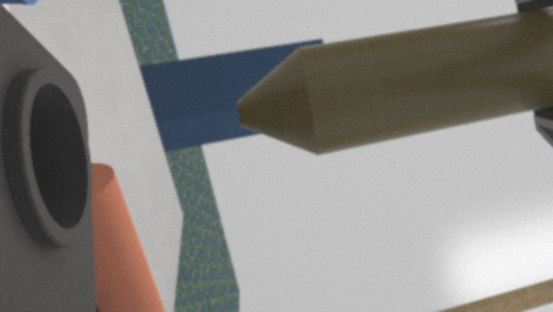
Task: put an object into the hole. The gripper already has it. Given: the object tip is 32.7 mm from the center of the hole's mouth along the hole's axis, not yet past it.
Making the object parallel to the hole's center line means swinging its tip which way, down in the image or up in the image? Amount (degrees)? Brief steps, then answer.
Tip at (239, 114)
50 mm back along its center line: (467, 72)
If it were straight, that would be at (467, 73)
The difference has a component of 1.5 px up in the image
At about 4.34 px/mm, that's 1.5 / 4.34 = 0.3 mm
Its rear end leans asin(0.3 / 50) = 0° that way
Final answer: 0 degrees
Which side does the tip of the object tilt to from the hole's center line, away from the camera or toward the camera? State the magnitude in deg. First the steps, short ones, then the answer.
If it were straight, the object would be seen about 85° from end-on
It's seen about 85° from end-on
Its rear end leans 85 - 85 = 0°
Final answer: 0 degrees
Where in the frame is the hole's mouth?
(61, 155)
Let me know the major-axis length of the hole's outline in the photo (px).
147 px
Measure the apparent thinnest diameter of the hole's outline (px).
54 px
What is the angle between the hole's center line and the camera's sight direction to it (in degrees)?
72 degrees
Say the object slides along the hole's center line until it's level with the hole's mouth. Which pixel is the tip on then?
(60, 145)
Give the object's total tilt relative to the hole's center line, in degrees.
0 degrees
